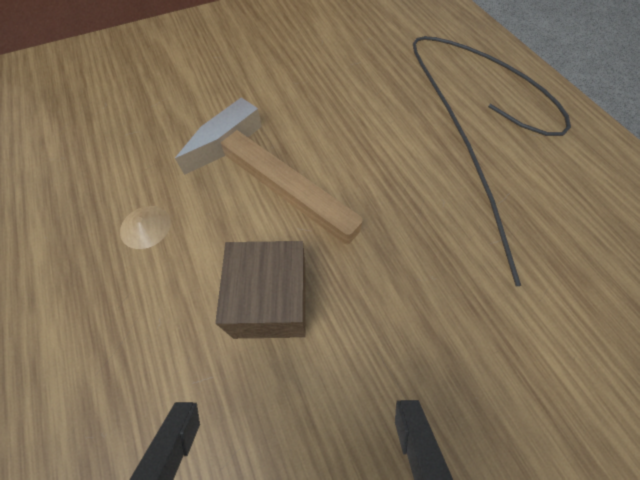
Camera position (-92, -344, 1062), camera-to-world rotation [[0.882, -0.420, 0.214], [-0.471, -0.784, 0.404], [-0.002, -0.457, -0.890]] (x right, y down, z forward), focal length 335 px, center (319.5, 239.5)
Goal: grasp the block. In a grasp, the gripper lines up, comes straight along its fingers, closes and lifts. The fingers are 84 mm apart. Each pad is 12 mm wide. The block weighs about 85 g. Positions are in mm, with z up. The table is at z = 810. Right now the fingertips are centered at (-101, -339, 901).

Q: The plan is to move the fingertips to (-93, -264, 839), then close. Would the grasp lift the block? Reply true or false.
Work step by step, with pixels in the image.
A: Open fingertips: (202, 299) and (325, 298)
Their height above the table: 29 mm
Way in: clear.
The fingers overlap it by 28 mm from their tips.
Width at the pads: 52 mm
Once gripped, the pads press on it head-on.
Weight: about 85 g
Center of mass: (266, 291)
The pads can hold that.
Answer: true

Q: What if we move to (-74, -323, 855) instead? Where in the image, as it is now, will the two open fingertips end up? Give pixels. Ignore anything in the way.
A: (258, 361) and (401, 360)

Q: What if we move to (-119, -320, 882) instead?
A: (162, 395) and (334, 393)

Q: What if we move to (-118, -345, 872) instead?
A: (188, 443) and (360, 441)

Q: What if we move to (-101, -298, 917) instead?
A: (155, 318) and (349, 316)
